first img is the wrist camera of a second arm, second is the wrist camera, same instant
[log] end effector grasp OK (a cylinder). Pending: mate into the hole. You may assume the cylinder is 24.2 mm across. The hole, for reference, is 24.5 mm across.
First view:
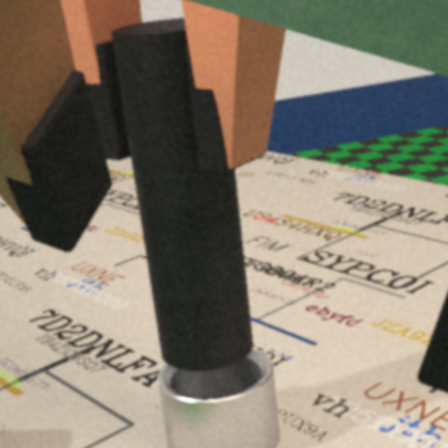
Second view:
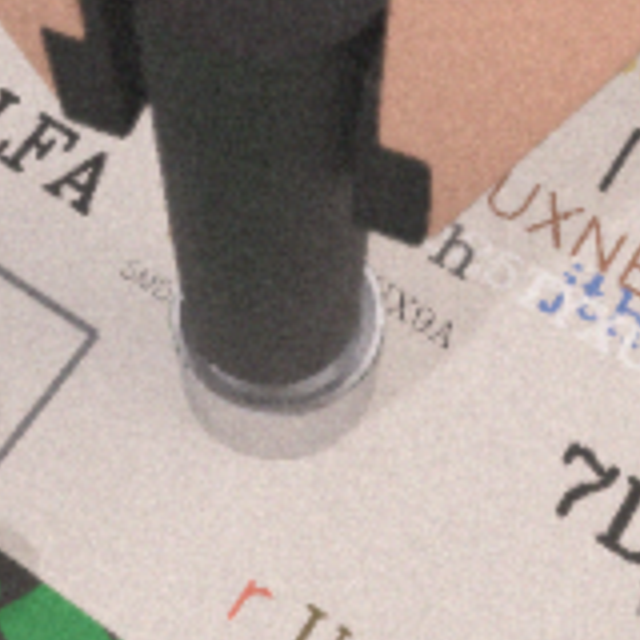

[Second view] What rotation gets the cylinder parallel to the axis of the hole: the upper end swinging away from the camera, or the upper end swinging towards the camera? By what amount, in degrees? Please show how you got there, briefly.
If it were straight, the cylinder would be seen about 22° from end-on
It's seen about 22° from end-on
Its upper end leans 22 - 22 = 0°
=> 0°
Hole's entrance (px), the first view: [215, 370]
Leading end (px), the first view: [207, 348]
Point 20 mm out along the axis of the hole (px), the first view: [206, 301]
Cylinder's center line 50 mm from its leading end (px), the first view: [183, 160]
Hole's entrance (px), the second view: [277, 311]
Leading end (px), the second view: [271, 301]
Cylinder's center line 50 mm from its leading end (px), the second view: [268, 120]
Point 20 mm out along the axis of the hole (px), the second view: [277, 253]
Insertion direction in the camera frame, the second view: [0.03, 0.47, 0.88]
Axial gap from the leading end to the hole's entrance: 7.3 mm
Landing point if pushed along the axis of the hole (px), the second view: [272, 321]
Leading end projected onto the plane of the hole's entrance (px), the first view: [210, 373]
